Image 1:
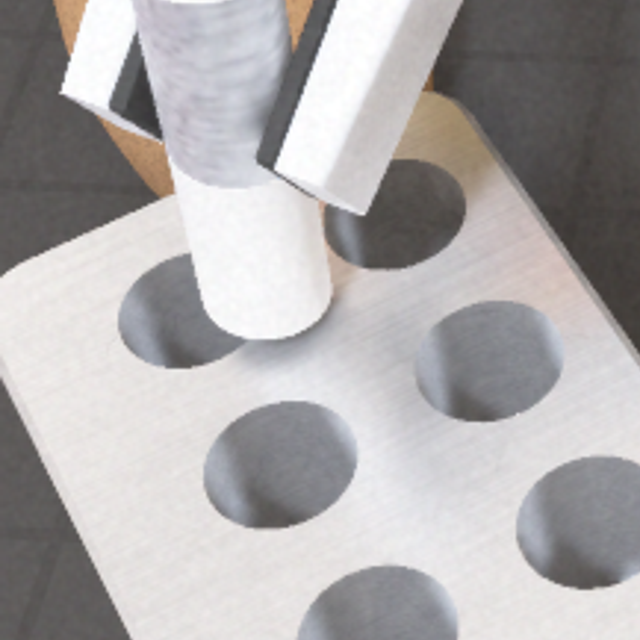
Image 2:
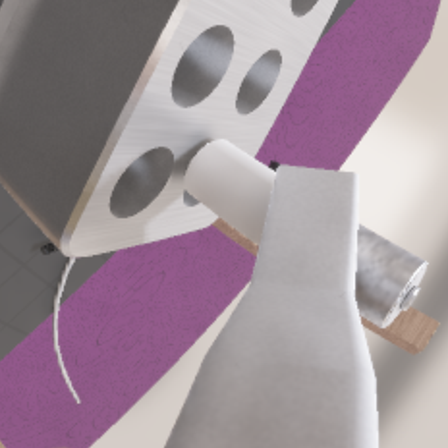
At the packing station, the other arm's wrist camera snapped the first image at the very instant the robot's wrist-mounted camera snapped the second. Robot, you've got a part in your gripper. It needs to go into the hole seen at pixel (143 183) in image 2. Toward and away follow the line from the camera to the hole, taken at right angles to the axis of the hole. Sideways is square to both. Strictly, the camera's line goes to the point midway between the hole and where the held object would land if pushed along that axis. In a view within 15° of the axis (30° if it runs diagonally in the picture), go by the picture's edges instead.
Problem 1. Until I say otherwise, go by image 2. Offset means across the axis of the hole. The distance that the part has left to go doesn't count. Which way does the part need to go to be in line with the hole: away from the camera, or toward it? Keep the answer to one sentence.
It needs to go toward the camera.
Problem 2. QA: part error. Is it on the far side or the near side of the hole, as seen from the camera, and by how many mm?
Far side, 14.6 mm
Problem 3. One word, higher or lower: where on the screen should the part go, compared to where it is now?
lower
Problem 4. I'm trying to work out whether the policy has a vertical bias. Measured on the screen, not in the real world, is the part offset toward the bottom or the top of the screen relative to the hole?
Top
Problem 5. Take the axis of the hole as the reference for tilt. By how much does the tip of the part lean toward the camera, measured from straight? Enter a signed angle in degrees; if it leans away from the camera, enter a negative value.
-10°
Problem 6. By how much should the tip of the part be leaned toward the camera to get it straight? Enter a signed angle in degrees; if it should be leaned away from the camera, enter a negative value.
10°
